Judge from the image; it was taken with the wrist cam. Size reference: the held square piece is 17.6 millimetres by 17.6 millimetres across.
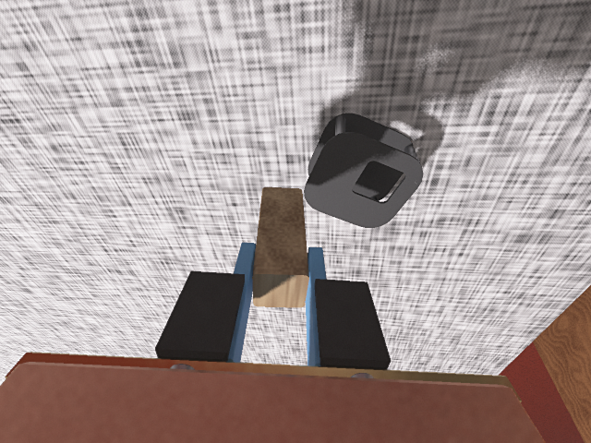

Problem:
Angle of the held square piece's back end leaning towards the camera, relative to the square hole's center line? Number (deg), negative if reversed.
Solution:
1

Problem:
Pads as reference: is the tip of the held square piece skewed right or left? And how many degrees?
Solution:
left, 2°

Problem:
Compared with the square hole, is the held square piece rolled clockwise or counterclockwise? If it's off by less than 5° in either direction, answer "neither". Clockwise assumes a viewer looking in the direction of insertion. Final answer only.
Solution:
counterclockwise

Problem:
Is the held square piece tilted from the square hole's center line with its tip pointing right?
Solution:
no

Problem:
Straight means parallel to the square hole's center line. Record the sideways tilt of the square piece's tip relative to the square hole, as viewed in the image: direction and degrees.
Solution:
Left, 8°

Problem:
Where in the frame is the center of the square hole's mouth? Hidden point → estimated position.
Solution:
[378, 183]

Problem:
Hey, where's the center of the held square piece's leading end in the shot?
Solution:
[281, 204]

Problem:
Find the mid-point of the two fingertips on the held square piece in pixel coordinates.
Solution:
[281, 259]

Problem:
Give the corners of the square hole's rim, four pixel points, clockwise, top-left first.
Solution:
[370, 158], [408, 174], [384, 205], [350, 191]

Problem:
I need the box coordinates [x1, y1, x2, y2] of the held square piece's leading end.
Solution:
[262, 186, 302, 219]

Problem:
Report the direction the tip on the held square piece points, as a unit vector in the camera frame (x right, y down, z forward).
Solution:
[-0.02, -0.66, 0.75]

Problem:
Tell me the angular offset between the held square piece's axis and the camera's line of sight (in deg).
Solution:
36°

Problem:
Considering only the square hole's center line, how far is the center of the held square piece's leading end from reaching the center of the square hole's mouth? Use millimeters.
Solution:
19 mm

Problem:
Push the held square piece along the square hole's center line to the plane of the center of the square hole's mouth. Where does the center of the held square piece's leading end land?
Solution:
[287, 180]

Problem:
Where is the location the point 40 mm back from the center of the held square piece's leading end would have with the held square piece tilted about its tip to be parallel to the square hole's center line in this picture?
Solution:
[263, 273]
